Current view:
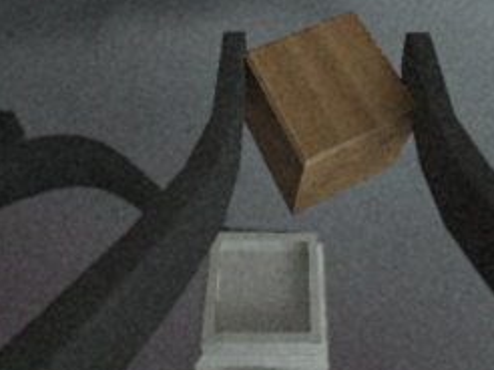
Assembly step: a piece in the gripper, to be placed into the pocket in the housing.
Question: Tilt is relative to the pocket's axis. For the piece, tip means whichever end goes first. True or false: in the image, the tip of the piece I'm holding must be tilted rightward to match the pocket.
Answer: True

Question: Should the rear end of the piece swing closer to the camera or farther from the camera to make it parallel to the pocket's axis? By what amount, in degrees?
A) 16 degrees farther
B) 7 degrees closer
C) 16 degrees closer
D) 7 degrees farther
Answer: A

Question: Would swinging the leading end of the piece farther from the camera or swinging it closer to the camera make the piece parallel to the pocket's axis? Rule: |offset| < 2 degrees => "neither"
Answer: Closer

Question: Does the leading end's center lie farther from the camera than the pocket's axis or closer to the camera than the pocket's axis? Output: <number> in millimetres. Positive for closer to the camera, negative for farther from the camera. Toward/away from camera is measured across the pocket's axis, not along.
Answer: 0

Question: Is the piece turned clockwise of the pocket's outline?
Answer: No.

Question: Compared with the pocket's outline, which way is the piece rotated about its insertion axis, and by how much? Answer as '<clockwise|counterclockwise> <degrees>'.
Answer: counterclockwise 28

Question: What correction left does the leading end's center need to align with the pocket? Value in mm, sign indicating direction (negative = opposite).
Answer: 9

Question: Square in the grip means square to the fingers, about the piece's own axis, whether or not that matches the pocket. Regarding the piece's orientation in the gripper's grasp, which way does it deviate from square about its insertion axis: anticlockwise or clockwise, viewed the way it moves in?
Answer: Anticlockwise
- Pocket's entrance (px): (263, 283)
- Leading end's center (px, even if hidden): (315, 140)
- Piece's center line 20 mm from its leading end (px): (331, 80)

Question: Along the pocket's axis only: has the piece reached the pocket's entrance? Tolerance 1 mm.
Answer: No
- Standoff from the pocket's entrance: 45 mm
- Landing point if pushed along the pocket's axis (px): (308, 284)
